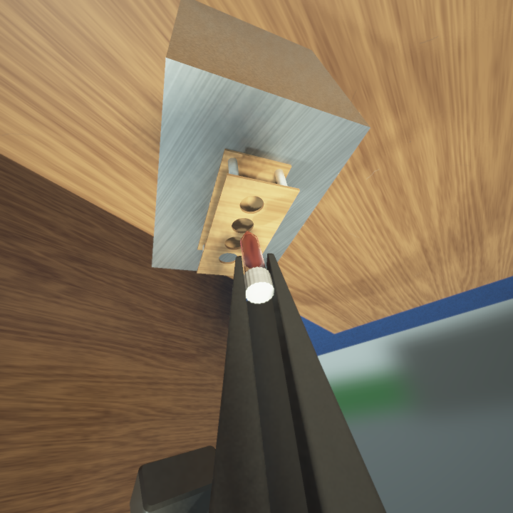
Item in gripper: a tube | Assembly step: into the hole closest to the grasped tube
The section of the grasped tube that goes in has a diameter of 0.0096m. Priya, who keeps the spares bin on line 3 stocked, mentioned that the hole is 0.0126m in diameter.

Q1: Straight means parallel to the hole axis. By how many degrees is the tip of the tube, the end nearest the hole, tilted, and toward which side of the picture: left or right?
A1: 2° to the left
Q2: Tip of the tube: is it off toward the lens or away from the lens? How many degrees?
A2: Away from the lens, 17°
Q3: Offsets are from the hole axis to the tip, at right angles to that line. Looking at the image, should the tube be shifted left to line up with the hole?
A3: Yes
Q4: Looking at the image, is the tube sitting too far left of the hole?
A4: No
